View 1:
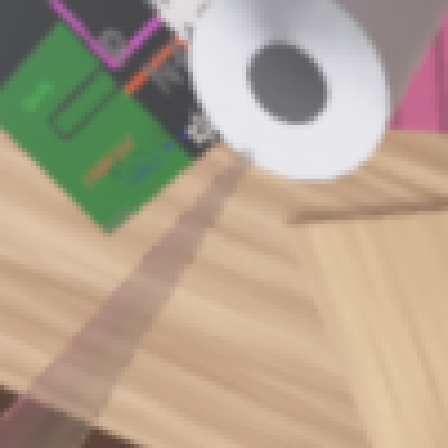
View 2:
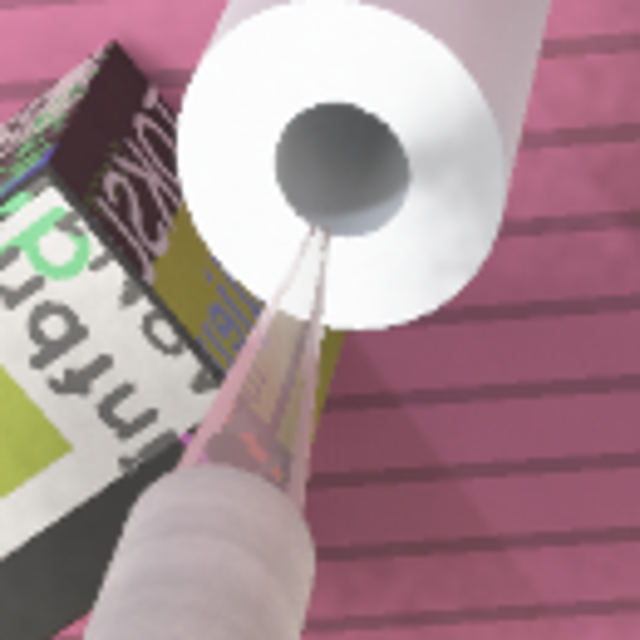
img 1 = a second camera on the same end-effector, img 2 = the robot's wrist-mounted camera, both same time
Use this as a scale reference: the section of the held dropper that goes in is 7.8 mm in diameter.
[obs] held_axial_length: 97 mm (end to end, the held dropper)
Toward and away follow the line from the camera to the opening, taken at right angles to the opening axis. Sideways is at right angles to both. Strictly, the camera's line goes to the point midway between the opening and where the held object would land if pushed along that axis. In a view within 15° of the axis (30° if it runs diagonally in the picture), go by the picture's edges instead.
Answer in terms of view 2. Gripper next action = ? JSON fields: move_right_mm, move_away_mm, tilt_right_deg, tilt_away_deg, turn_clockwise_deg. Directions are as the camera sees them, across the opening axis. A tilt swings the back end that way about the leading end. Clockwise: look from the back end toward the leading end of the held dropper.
{"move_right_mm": 0.0, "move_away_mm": 0.0, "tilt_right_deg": -1, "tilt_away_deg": 5, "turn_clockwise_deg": 0}
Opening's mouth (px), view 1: (287, 85)
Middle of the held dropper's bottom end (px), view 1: (248, 153)
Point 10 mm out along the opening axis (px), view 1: (250, 148)
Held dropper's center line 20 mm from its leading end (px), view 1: (154, 280)
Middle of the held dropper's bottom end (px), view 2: (319, 234)
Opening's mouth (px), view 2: (341, 170)
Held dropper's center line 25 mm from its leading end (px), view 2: (274, 378)
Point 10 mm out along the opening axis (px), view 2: (321, 230)
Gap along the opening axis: 11 mm
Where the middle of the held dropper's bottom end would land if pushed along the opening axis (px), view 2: (341, 170)
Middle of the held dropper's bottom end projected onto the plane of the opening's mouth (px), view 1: (287, 85)
